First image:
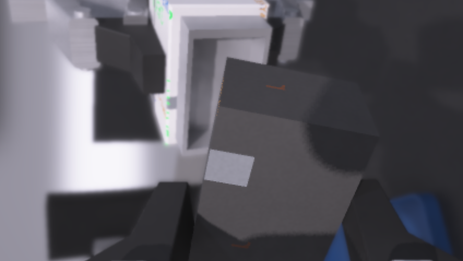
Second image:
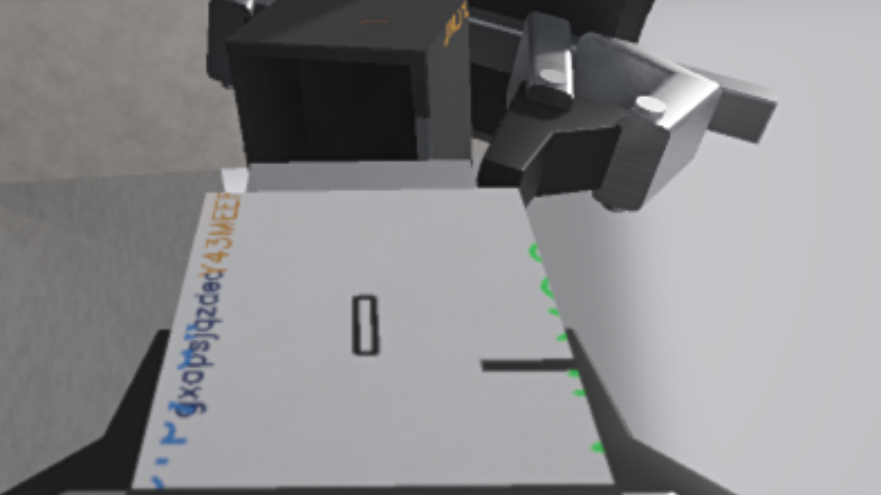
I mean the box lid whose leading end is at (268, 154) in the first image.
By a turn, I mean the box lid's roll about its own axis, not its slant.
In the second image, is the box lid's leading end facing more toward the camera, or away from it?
toward
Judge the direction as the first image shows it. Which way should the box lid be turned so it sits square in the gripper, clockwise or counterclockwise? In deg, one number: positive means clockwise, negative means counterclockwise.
-14
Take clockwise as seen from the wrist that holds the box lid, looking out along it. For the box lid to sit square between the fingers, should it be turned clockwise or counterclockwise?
counterclockwise
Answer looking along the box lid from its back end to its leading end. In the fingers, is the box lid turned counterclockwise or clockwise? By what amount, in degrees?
clockwise, 14°
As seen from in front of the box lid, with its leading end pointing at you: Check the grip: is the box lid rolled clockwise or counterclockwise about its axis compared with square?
counterclockwise
